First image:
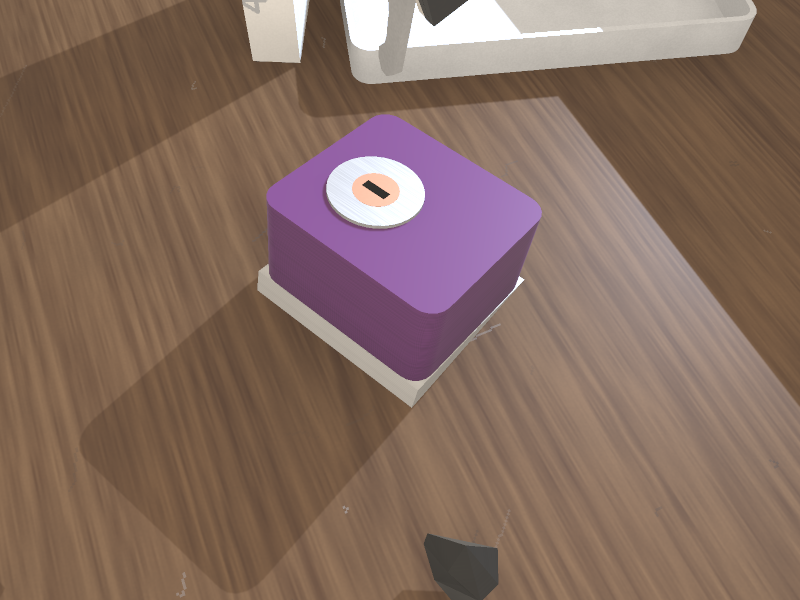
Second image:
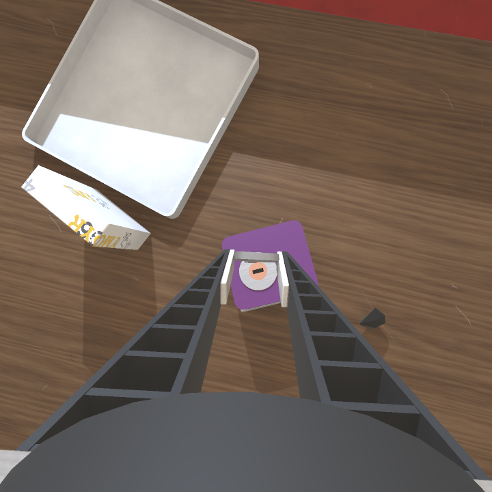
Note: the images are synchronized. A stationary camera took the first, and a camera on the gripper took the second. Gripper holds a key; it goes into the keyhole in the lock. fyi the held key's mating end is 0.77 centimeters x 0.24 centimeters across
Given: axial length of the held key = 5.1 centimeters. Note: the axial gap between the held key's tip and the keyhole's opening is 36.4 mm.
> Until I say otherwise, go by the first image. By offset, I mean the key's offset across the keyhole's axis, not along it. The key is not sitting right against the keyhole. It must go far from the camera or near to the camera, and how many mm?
Near to the camera, by 4.4 mm.

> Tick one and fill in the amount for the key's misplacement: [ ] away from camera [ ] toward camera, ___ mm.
Away from camera, 4.4 mm

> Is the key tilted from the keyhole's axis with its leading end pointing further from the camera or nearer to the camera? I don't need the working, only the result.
further

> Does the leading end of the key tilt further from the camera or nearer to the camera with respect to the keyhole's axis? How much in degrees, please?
further, 11°

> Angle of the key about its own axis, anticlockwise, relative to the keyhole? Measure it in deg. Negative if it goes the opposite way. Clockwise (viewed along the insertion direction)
-16

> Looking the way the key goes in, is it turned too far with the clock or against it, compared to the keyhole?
With it
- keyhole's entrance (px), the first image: (375,189)
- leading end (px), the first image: (388,71)
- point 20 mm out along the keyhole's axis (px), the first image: (382,134)
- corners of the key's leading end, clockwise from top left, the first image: (381,69), (389,66), (394,73), (386,76)
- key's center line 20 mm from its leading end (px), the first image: (399,7)
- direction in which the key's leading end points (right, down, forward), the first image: [-0.14, 0.45, 0.88]
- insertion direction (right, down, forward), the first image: [-0.11, 0.61, 0.78]
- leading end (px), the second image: (249,261)
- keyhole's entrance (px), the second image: (258,271)
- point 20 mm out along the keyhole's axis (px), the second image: (256,267)
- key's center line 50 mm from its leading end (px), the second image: (258,256)
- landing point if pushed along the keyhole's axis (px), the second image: (253,267)
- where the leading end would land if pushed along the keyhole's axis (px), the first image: (375,179)

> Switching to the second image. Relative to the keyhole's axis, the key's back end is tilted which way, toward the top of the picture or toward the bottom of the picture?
down

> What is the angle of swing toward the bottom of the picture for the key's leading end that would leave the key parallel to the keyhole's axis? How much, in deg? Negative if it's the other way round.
5
